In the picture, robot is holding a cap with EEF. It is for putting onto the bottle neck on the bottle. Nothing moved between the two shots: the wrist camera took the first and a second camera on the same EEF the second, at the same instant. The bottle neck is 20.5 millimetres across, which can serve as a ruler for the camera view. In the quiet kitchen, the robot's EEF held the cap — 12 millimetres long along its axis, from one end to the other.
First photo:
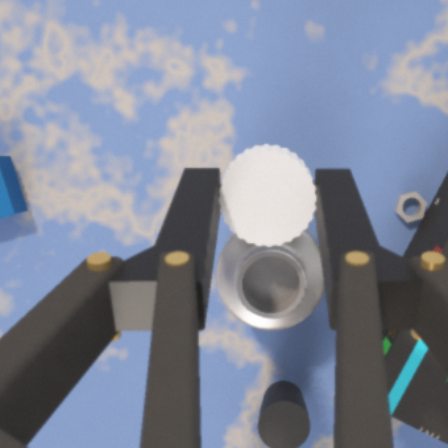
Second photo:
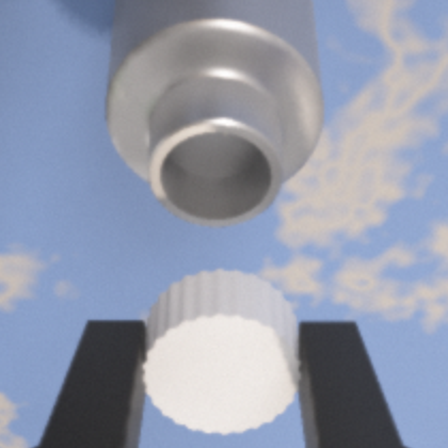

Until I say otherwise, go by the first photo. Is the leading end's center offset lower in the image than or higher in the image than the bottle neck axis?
higher
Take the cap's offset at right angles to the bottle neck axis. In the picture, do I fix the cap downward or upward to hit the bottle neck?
Fix it downward in the picture.
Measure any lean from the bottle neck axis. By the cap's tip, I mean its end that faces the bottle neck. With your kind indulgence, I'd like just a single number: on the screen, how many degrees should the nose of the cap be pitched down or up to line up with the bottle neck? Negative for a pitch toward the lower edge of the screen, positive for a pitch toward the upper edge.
-9°
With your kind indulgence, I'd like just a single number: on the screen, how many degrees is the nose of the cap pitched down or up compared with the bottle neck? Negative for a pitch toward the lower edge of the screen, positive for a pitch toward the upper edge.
+9°
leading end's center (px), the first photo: x=267, y=190
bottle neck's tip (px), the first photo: x=271, y=284
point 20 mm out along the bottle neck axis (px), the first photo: x=270, y=300
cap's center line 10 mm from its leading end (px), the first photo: x=267, y=198
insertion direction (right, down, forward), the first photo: [-0.03, -0.12, 0.99]
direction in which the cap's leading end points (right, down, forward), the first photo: [-0.04, -0.27, 0.96]
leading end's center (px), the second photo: x=222, y=331
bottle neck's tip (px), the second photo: x=215, y=177
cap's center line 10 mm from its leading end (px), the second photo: x=222, y=370
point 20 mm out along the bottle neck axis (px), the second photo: x=216, y=272
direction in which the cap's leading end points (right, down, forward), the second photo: [-0.03, -0.70, 0.71]
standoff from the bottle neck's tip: 6.0 mm
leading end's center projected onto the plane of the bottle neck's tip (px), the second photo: x=221, y=305
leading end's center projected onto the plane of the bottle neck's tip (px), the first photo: x=268, y=189
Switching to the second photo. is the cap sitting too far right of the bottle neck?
yes
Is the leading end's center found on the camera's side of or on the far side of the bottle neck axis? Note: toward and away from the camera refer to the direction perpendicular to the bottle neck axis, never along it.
far side
